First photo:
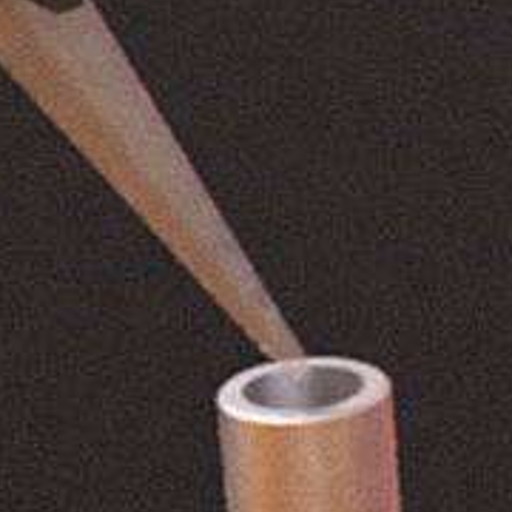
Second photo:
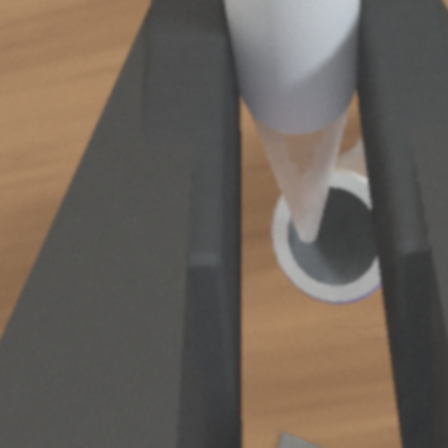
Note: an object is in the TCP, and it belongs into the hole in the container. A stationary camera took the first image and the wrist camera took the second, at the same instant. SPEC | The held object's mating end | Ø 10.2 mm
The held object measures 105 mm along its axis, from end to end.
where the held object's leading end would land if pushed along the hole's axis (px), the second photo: [311, 231]
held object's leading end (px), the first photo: [305, 379]
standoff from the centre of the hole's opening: 1.7 mm
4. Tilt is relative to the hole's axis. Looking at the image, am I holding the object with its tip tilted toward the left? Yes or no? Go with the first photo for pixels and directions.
No
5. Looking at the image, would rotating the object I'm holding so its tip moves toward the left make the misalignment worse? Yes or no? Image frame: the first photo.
No
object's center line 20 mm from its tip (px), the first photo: [167, 194]
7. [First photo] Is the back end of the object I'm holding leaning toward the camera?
No.
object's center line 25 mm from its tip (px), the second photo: [302, 153]
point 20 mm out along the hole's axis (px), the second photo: [282, 272]
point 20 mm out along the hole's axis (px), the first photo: [284, 168]
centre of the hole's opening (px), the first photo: [303, 387]
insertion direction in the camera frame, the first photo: [0.06, 0.92, 0.38]
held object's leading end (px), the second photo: [307, 233]
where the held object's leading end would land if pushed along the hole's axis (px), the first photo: [307, 397]
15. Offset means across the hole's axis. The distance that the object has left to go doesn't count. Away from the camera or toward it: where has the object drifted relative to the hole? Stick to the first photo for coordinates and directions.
Toward it
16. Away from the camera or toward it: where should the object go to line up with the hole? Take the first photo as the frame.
Away from it
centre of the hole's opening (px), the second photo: [332, 236]
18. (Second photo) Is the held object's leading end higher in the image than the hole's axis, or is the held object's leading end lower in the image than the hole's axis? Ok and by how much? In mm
0.4 mm higher
